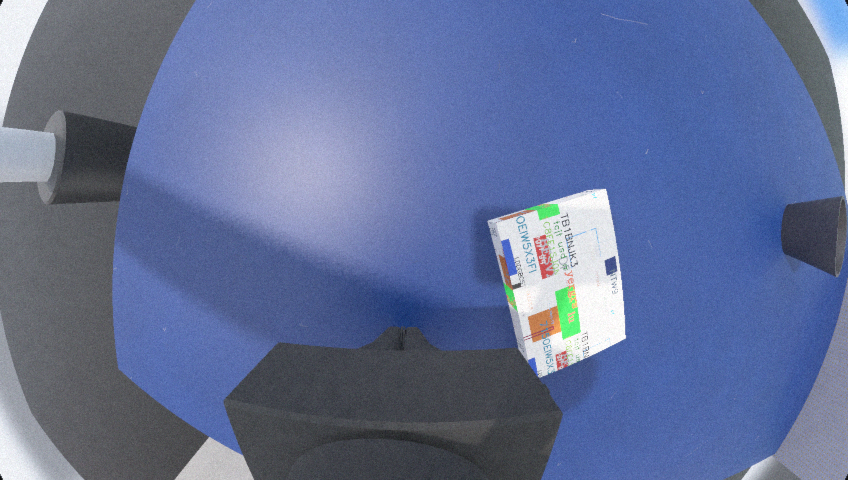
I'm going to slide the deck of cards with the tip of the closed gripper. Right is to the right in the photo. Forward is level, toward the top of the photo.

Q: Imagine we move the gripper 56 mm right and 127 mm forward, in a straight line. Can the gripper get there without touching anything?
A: Yes

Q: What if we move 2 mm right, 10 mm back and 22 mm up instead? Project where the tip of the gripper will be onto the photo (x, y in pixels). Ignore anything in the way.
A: (406, 378)

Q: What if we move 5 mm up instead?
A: (403, 342)

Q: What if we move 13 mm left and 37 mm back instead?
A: (382, 397)
